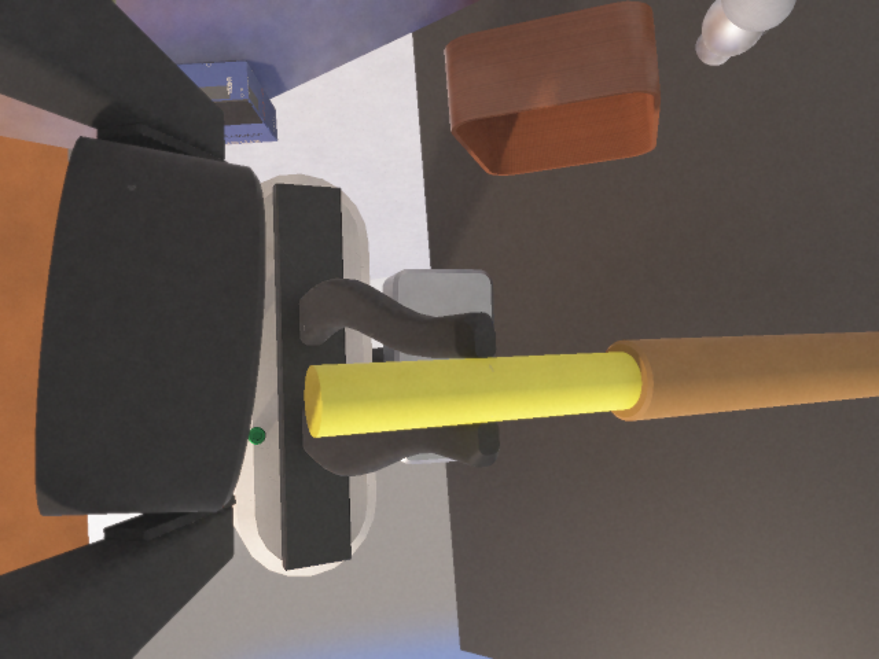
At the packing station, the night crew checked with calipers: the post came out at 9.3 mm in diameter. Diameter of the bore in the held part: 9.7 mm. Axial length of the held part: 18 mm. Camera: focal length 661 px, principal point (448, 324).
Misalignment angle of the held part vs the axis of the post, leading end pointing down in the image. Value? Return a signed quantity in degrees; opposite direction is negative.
6
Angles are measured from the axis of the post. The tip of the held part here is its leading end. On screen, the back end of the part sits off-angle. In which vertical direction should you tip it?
Down
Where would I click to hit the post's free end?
(312, 401)
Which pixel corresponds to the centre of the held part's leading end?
(234, 336)
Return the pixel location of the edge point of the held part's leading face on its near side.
(264, 325)
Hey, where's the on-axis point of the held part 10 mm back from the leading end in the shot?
(144, 329)
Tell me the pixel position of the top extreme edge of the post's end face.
(311, 365)
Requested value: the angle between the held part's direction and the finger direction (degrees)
50
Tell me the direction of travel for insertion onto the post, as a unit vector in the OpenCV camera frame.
[0.90, -0.02, 0.43]
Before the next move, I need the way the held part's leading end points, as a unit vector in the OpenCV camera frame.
[0.90, 0.09, 0.42]
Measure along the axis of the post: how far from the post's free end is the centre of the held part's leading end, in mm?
9.7 mm
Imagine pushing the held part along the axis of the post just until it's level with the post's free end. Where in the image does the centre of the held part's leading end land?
(313, 335)
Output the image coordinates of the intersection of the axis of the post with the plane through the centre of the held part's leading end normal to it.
(234, 406)
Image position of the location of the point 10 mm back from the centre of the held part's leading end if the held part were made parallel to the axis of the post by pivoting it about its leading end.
(143, 339)
